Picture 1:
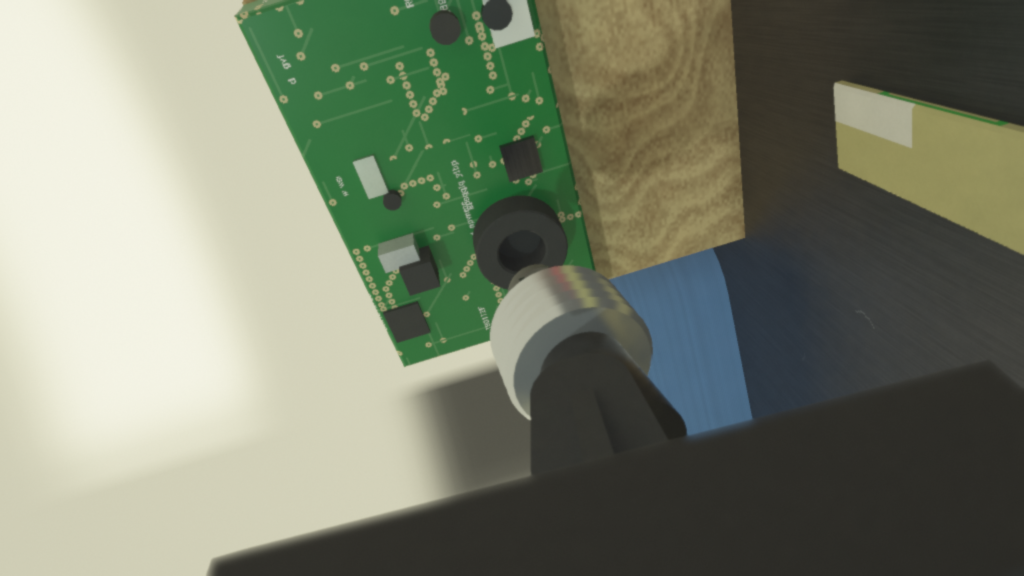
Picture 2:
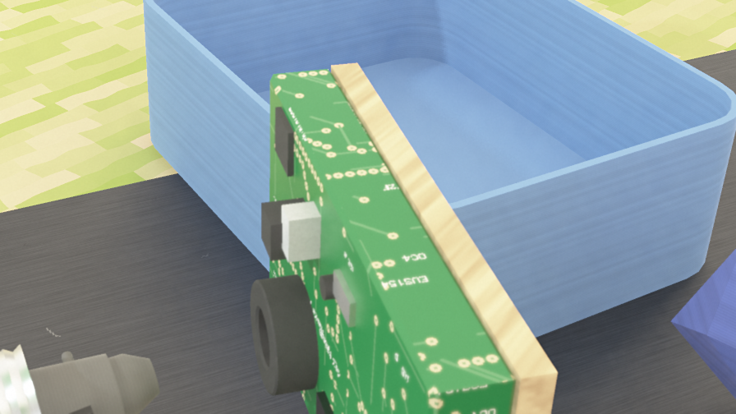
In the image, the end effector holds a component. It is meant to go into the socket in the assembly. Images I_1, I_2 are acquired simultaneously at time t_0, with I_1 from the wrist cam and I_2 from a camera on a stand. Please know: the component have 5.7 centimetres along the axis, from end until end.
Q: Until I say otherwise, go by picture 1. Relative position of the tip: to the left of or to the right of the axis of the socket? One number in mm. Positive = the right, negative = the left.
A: -0.4

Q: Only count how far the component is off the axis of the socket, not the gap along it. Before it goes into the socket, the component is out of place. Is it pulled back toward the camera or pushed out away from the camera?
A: Pulled back

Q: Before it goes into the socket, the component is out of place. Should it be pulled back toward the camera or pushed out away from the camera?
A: Pushed out

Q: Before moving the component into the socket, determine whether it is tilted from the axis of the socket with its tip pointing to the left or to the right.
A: Left

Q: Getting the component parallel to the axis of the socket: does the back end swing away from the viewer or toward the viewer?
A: Away

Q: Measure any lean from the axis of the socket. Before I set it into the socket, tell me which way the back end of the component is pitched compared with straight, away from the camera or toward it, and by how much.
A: Toward the camera by 6.1°
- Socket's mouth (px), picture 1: (522, 252)
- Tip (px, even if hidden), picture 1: (529, 280)
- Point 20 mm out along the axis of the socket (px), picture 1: (537, 298)
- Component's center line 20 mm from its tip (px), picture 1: (556, 325)
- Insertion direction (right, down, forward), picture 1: [-0.15, -0.56, 0.82]
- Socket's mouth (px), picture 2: (262, 337)
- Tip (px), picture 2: (154, 375)
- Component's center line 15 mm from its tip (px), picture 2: (76, 400)
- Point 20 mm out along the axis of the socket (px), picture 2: (161, 353)
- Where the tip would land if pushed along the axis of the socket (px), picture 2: (270, 357)
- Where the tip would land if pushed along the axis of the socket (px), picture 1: (513, 230)

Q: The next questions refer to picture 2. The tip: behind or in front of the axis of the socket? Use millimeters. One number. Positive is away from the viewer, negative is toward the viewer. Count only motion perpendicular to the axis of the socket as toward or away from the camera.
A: -5.6

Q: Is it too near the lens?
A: Yes

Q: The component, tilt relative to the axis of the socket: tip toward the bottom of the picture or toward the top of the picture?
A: Up

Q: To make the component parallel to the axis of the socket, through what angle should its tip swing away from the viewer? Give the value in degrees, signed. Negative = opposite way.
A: -0.8
